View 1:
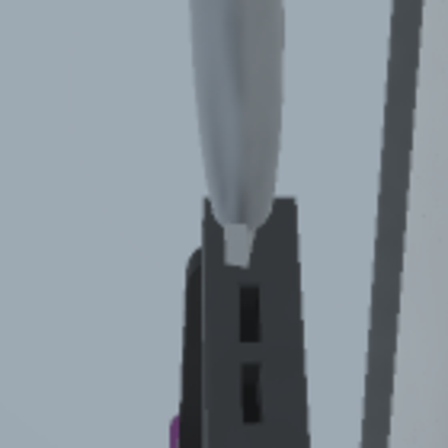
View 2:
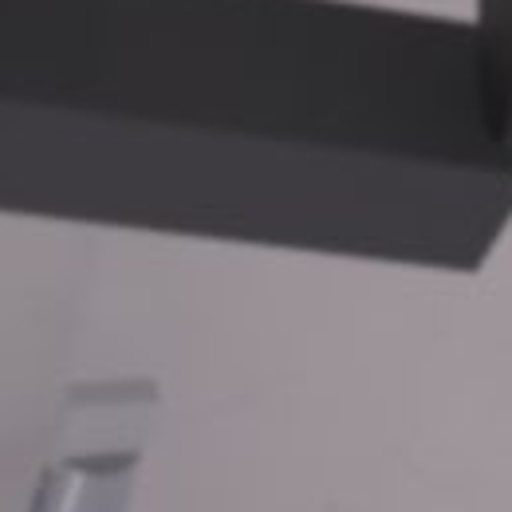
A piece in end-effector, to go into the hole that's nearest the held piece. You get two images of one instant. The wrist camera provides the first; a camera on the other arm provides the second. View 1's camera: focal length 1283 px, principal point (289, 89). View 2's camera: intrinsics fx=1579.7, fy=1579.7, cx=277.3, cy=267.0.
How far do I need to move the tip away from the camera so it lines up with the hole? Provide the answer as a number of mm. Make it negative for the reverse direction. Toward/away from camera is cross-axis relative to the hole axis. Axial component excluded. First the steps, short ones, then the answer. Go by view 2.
View 2: tip at (114, 392), hole at (221, 176)
View 1: tip at (243, 236), hole at (249, 313)
Let g be the gap along the axis, d the offset away from view 2's camera, and s the offset to the right in view 2
s ≈ -3.0 mm
In view 2 it looks 26.8 mm out along the axis: 0.64 g - 0.76 d - 0.01 s = 26.8
In view 1 it looks -2.6 mm across the axis (right is positive): 0.92 d - 0.4 s = -2.6
Solving: g = 36.9 mm, d = -4.1 mm
Answer: 4.1
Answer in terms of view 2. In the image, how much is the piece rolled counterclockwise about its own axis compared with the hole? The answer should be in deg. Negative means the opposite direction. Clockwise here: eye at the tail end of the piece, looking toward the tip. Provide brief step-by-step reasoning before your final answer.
Across its tip, its midline runs from (69, 395) to (158, 389)
Matched to the hole, that would run from (68, 387) to (159, 396)
So it's rolled about 12° clockwise
Answer: -12
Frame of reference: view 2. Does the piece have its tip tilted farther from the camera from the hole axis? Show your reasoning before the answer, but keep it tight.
Tip at (114, 392)
20 mm back along its center line: (86, 483)
If it were straight, that would be at (86, 473)
The difference has a component of 9.5 px closer to the camera
At about 7.32 px/mm, that's 9.5 / 7.32 = 1.3 mm
Its tail end leans asin(1.3 / 20) = 4° that way, so its tip points farther from the camera
Answer: Yes
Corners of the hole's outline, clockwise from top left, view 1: (239, 285), (258, 285), (260, 341), (240, 341)
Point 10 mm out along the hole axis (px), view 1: (253, 288)
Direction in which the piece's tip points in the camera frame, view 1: [-0.02, 0.57, 0.82]
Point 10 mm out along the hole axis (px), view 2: (199, 236)
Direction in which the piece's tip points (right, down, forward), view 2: [0.25, -0.61, -0.75]
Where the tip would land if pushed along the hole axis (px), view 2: (179, 197)
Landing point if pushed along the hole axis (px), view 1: (232, 333)
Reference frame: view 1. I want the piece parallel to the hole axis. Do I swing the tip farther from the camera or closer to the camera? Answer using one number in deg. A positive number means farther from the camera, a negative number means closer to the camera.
-1
